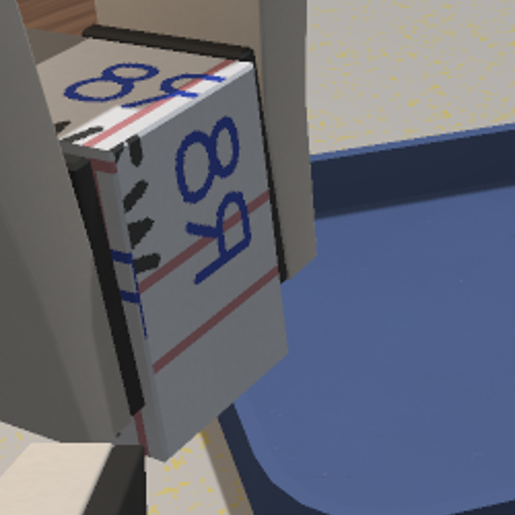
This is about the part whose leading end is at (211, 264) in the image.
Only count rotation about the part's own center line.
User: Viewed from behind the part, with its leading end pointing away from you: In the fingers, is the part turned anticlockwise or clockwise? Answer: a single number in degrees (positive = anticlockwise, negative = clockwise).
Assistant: +2
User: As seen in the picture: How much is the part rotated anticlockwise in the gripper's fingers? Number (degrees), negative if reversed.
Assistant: -2
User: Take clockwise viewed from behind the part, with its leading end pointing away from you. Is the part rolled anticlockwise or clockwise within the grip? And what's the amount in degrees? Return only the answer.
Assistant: anticlockwise, 2°
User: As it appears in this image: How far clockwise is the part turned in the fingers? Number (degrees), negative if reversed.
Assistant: +2
